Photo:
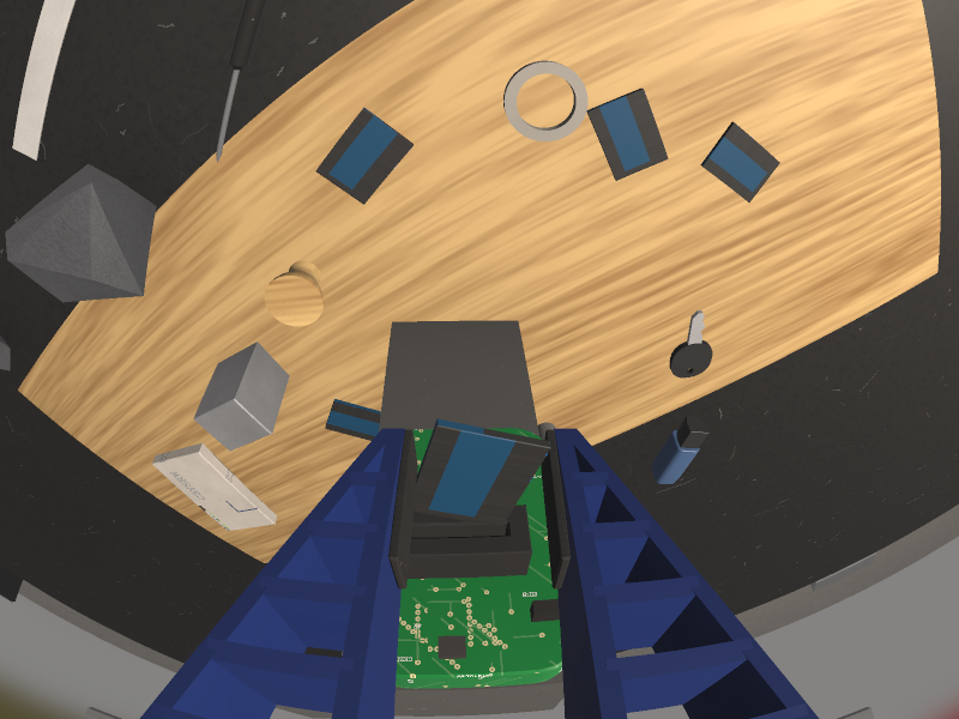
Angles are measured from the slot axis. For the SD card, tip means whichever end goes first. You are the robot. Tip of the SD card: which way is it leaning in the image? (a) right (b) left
b

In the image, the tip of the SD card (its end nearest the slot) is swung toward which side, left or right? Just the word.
left

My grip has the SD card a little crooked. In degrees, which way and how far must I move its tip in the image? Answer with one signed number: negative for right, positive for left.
-15.2°

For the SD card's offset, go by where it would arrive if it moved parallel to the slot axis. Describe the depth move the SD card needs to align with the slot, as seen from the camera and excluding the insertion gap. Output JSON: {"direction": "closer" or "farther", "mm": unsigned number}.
{"direction": "closer", "mm": 1.0}

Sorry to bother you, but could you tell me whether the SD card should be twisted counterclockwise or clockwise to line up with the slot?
Counterclockwise

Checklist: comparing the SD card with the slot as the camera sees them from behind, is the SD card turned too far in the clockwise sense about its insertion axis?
Yes

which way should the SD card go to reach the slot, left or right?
right

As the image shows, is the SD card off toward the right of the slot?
No
